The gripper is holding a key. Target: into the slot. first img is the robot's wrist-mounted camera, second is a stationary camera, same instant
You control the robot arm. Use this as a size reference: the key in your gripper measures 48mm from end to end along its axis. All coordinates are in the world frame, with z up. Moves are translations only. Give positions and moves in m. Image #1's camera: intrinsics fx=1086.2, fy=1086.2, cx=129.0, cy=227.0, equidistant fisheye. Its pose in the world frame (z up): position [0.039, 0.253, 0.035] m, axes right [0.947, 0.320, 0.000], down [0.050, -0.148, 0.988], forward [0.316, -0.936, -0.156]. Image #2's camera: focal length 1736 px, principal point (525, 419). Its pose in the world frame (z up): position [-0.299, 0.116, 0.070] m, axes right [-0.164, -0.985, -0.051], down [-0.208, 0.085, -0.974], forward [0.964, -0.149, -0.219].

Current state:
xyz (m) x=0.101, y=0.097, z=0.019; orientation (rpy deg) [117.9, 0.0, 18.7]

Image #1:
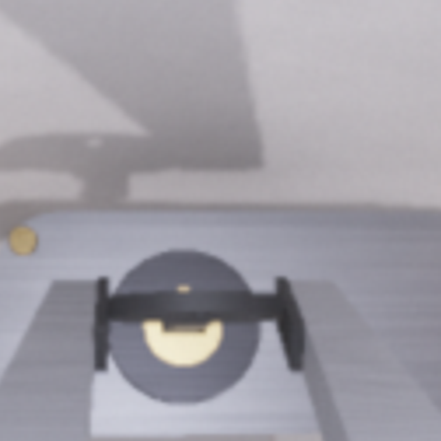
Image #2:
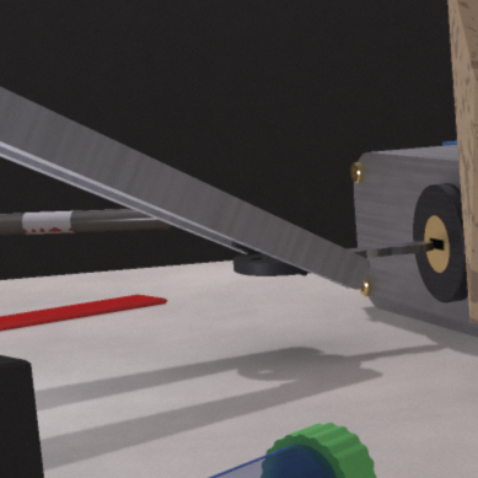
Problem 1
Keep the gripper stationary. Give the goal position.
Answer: x=0.101, y=0.097, z=0.019
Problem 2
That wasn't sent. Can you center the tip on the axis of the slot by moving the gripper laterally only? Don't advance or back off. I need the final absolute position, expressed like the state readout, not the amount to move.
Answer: x=0.101, y=0.097, z=0.019
